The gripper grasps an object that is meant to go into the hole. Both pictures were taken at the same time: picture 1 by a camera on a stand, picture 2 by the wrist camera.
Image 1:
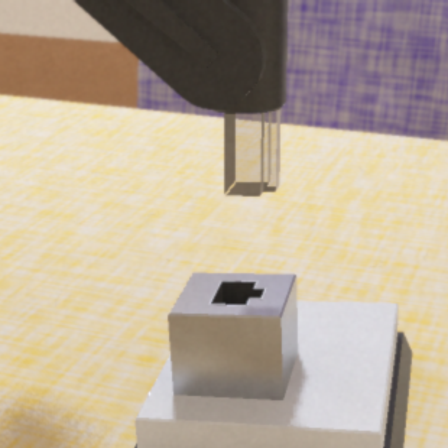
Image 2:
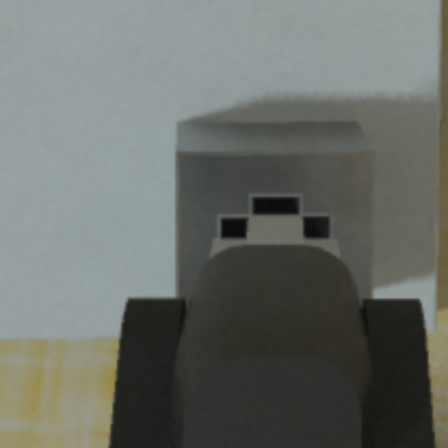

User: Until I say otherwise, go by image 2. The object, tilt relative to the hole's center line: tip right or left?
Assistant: right
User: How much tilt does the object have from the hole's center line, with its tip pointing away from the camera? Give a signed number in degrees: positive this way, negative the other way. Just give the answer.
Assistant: 2.4
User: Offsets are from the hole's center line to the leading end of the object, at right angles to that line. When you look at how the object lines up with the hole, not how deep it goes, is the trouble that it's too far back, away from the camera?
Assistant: No
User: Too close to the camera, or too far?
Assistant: Too close.
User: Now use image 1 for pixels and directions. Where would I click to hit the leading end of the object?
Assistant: [247, 189]
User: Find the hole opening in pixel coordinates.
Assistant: [233, 292]
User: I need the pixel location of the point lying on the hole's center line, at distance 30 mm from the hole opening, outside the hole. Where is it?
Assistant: [226, 139]
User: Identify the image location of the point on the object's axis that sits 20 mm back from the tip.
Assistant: [248, 78]
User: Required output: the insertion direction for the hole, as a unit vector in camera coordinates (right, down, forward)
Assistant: [0.10, 0.91, 0.41]
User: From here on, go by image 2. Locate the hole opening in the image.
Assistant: [275, 247]
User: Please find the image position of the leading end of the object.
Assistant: [275, 273]
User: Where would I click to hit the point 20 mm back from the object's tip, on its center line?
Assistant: [273, 339]
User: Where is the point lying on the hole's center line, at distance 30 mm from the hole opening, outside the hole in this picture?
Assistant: [296, 341]
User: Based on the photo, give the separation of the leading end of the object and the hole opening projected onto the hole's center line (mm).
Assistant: 20
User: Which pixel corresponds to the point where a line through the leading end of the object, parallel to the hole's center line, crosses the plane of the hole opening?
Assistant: [263, 218]
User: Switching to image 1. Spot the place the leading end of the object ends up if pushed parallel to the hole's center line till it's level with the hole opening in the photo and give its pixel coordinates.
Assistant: [251, 290]
